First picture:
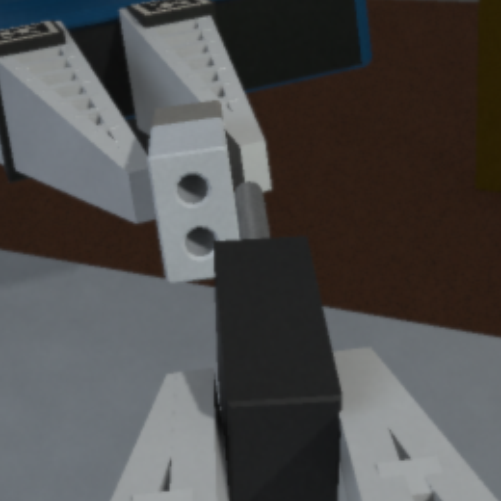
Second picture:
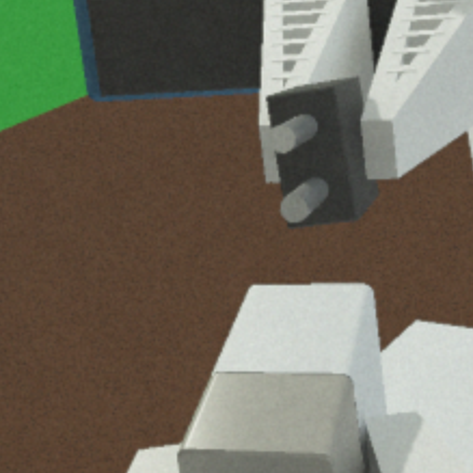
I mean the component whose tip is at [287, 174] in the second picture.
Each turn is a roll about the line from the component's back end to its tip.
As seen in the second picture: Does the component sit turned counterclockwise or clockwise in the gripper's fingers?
counterclockwise
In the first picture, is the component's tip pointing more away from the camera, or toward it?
away
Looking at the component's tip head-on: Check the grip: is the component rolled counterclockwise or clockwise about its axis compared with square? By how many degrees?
6° counterclockwise
